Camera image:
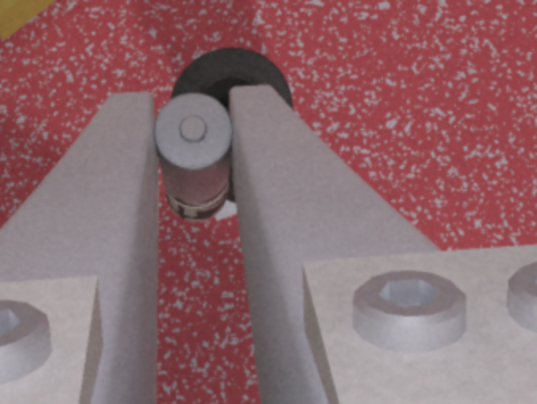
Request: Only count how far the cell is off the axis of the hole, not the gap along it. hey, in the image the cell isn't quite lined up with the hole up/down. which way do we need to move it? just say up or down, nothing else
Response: up
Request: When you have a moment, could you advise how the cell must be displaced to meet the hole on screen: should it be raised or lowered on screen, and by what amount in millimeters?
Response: Raised, 16.5 mm
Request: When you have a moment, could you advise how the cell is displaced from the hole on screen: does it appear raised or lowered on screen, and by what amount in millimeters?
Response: Lowered, 16.5 mm
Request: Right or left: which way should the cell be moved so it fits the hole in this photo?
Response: right
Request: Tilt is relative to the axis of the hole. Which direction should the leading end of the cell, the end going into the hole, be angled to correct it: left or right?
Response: right
